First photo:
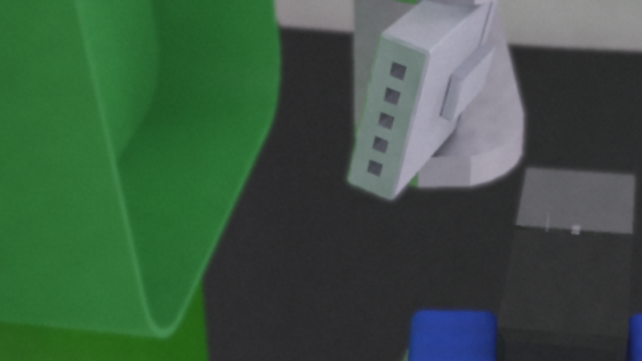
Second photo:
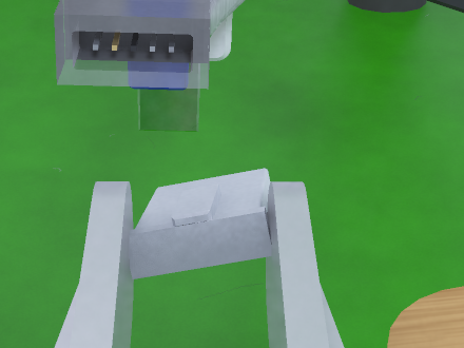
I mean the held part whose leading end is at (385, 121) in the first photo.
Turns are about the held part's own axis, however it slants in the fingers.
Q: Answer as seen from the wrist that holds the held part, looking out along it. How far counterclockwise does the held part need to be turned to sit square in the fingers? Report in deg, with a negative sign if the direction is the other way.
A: -12

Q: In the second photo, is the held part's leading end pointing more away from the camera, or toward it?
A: Away

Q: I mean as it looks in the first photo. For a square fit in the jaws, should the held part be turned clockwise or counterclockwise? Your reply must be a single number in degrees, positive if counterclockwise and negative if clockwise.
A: 12
